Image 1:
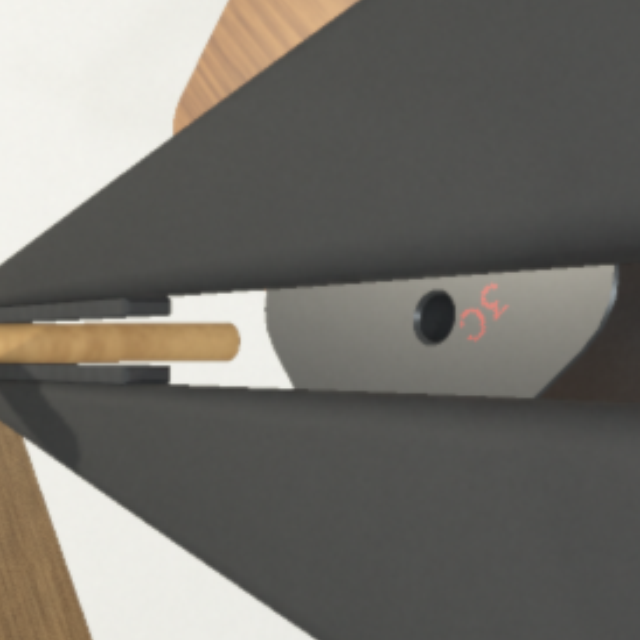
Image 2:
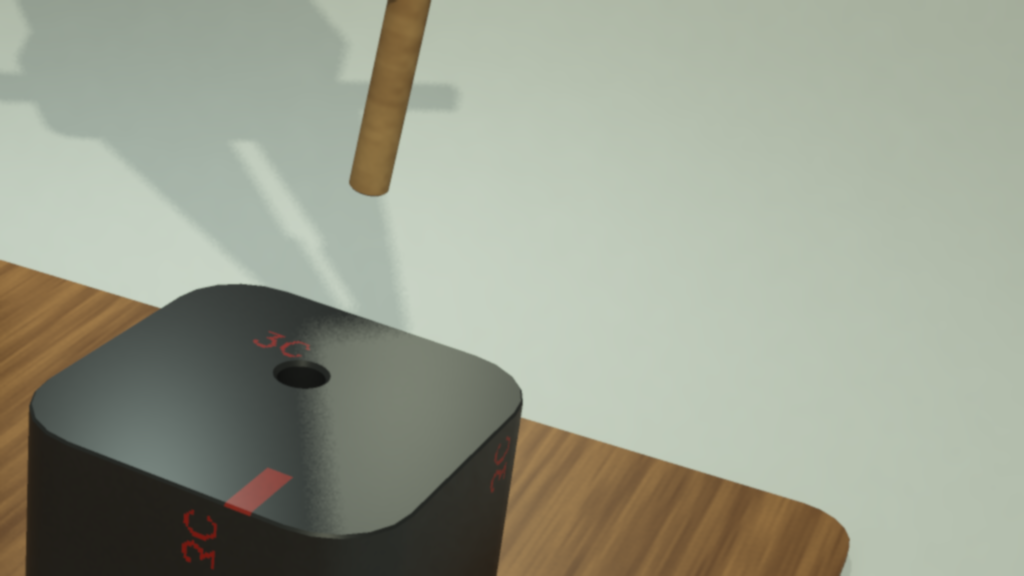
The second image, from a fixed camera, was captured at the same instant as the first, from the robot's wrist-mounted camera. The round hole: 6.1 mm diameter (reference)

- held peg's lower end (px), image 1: (231, 342)
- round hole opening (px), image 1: (434, 317)
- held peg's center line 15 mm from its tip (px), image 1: (117, 342)
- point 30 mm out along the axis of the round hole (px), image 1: (230, 299)
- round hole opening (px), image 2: (301, 374)
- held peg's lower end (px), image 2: (368, 187)
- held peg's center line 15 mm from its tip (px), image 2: (393, 72)
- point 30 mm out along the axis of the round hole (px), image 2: (322, 151)
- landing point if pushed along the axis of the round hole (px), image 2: (347, 385)
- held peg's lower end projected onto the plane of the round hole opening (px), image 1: (409, 355)
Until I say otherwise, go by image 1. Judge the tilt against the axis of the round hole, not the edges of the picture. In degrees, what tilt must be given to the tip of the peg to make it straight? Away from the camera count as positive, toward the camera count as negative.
+5°
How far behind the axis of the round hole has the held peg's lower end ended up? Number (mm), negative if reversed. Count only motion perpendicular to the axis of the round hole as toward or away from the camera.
3.2
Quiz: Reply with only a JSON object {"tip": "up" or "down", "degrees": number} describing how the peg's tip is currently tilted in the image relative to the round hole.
{"tip": "up", "degrees": 4}
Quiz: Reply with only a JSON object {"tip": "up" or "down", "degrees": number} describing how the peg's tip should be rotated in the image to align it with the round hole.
{"tip": "down", "degrees": 4}
